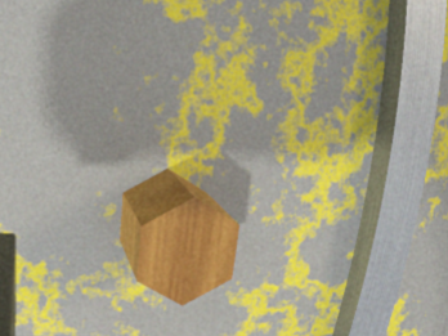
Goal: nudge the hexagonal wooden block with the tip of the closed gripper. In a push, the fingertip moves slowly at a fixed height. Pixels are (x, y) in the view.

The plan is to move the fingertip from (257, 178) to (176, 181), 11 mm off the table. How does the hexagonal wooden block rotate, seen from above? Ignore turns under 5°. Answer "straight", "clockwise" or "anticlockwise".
anticlockwise
